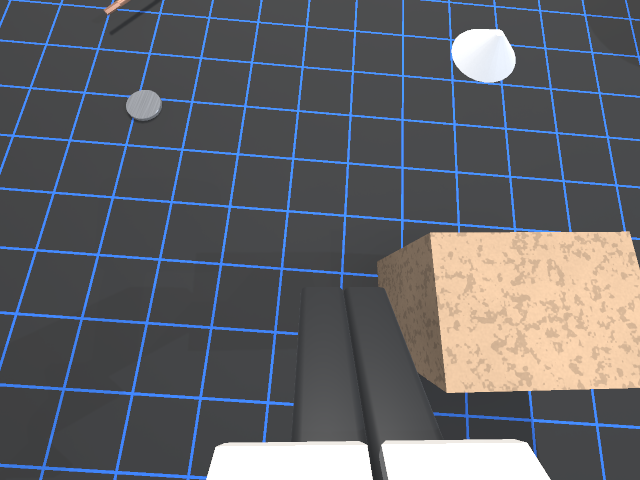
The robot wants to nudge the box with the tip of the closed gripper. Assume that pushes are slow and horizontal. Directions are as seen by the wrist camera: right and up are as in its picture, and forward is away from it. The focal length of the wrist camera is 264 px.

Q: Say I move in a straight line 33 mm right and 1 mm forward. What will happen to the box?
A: It slides along with almost no turn.

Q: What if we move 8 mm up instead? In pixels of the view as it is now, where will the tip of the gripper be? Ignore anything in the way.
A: (341, 281)

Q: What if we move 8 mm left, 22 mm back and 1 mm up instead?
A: (317, 325)
